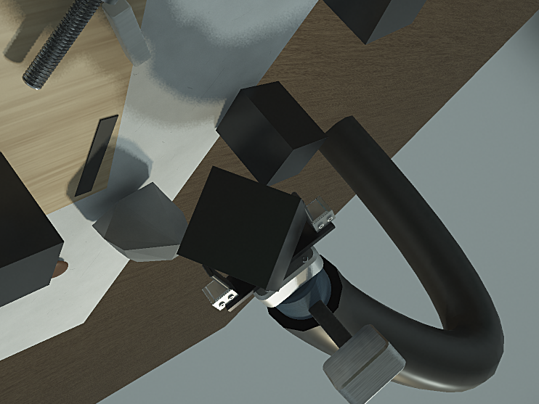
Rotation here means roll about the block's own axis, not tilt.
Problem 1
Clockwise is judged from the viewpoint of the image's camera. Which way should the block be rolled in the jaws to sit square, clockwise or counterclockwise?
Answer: clockwise
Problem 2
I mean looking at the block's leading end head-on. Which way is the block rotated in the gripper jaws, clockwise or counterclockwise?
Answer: counterclockwise
